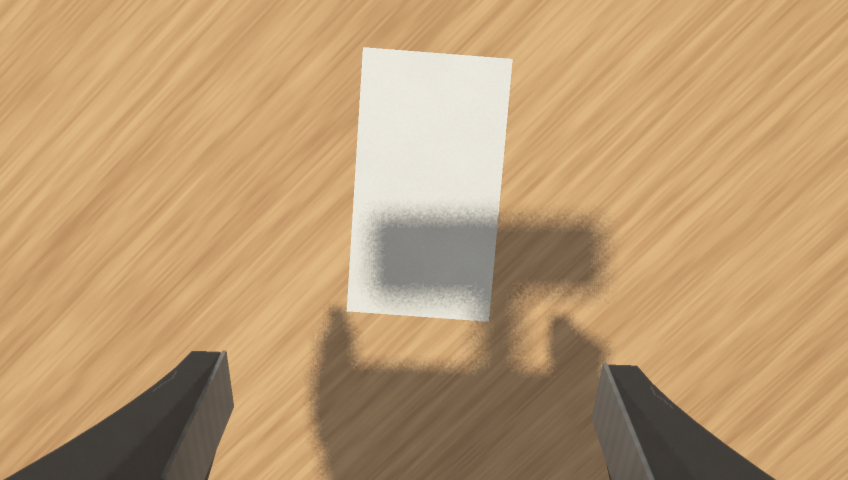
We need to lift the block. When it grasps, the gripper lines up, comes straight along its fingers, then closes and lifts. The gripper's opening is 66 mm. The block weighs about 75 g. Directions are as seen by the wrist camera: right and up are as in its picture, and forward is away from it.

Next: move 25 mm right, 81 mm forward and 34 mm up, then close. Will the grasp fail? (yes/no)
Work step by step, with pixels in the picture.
Open fingertips: (391, 210) and (602, 218)
Their height above the table: 15 mm
Way in: a finger hits the block at (386, 248).
Answer: yes

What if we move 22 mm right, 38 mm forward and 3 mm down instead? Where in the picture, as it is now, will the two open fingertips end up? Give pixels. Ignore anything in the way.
(371, 356) and (644, 365)
